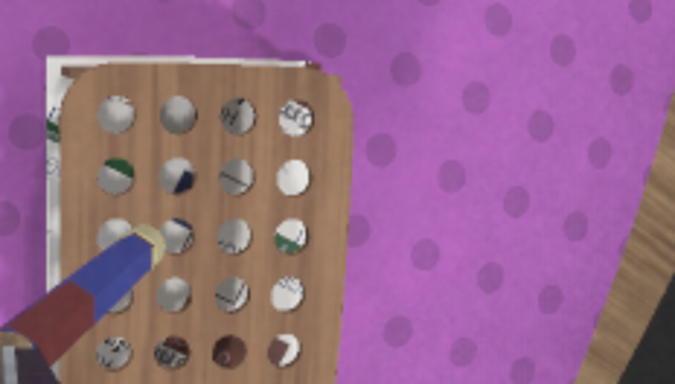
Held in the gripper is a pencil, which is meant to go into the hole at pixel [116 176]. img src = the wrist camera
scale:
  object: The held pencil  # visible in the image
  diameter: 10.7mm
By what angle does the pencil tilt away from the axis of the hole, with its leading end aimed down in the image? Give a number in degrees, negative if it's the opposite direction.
0
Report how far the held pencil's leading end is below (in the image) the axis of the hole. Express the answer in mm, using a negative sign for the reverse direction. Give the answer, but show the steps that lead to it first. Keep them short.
Leading end at (144, 245), hole at (116, 176)
Gap along the axis ≈ 61.2 mm
Pushed straight in, it lands at (112, 205)
Its miss has a component of 28.2 px down in the image
Scale that way ≈ 3.22 px/mm
Offset = 28.2 / 3.22 = 8.8 mm
Answer: 8.8
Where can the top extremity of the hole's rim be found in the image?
(117, 157)
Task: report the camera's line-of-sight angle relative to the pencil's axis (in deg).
16°
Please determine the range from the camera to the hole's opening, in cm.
30.3 cm
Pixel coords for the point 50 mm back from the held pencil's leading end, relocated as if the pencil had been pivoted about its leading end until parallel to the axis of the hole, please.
(185, 296)
